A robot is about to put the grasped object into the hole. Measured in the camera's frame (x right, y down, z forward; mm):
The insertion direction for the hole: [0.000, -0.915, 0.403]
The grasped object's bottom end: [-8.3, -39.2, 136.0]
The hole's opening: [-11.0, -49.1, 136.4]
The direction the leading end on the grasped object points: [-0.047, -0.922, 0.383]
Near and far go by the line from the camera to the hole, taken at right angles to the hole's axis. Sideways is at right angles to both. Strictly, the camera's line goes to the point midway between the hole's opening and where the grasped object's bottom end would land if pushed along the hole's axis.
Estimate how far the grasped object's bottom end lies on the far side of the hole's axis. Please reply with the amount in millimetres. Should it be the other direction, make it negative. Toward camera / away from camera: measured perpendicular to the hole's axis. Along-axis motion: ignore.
3.3
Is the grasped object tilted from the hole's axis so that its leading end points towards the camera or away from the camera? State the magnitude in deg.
towards, 1.0°
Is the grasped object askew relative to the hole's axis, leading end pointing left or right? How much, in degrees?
left, 2.8°
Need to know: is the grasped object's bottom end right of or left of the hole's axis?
right
